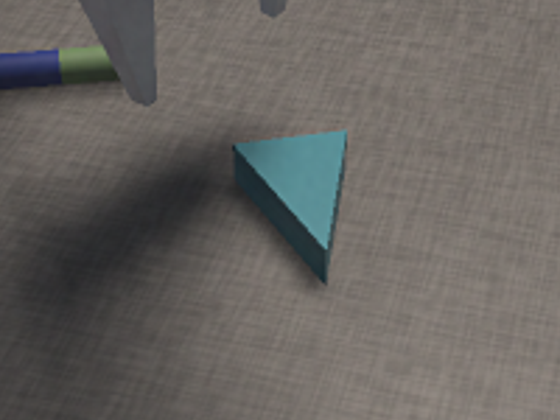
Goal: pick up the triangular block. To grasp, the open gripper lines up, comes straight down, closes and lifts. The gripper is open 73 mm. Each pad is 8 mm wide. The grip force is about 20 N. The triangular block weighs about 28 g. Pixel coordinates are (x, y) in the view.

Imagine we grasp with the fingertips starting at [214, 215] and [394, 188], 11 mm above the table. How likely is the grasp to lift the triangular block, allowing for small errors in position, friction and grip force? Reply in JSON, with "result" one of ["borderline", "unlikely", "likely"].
{"result": "likely"}
